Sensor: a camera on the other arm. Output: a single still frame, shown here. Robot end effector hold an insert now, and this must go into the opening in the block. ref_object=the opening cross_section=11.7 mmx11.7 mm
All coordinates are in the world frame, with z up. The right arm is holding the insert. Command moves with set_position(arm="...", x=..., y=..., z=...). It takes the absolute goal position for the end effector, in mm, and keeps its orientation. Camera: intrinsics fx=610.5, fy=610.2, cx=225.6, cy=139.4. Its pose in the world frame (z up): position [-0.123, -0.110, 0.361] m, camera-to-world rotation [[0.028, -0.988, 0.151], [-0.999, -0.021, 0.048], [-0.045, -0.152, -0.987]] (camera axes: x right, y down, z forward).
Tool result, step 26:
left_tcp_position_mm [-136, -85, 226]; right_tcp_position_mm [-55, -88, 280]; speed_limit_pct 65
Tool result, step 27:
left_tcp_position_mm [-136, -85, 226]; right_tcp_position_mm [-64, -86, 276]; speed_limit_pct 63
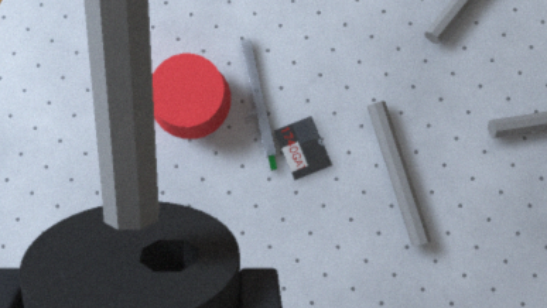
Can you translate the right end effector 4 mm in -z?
set_position(arm="right", x=-64, y=-86, z=272)
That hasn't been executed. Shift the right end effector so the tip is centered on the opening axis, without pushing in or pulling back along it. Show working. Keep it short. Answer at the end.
Now at [-64, -86, 276]
Move by [0, -7, 0]
x: -64 + 0 = -64
y: -86 - 7 = -93
z: 276 + 0 = 276
Answer: set_position(arm="right", x=-64, y=-93, z=276)
